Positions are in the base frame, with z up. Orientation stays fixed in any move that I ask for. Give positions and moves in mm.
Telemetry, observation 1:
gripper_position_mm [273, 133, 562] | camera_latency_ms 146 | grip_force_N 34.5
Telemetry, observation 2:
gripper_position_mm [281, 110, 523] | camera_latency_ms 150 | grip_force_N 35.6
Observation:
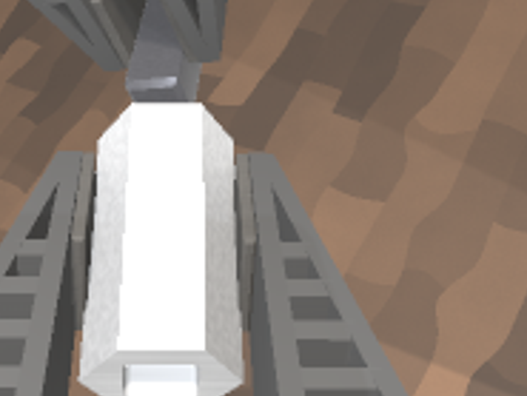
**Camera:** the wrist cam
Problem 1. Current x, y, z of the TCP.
[281, 110, 523]

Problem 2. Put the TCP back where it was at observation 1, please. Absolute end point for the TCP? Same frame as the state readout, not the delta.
[273, 133, 562]

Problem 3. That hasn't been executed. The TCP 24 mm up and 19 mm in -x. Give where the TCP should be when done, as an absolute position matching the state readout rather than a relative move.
[262, 110, 547]
